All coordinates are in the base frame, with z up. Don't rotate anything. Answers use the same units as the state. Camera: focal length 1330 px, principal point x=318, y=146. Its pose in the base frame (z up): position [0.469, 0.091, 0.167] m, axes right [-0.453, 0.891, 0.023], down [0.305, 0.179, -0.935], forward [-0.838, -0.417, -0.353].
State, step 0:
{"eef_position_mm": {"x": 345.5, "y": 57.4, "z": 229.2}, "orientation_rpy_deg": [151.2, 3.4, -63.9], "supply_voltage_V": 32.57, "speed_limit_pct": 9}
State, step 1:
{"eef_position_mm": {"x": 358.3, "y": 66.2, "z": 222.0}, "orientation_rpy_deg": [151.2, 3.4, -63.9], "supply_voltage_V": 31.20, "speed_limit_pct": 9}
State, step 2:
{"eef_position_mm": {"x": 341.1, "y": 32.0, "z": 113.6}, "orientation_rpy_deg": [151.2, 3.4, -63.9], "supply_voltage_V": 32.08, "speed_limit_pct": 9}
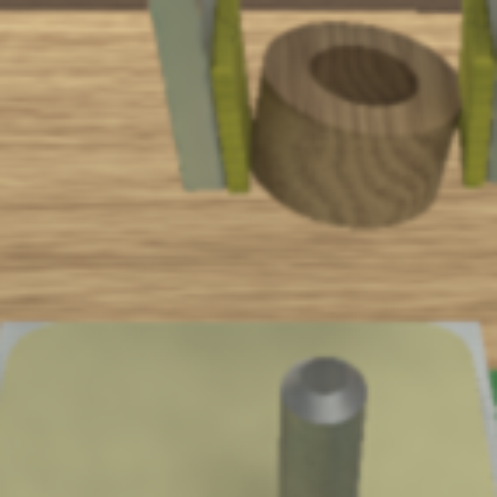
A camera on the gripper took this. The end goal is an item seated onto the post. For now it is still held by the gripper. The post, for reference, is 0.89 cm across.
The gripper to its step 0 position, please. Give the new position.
{"x": 345.5, "y": 57.4, "z": 229.2}

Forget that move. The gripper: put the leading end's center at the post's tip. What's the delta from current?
{"x": 23.4, "y": 9.7, "z": -12.6}
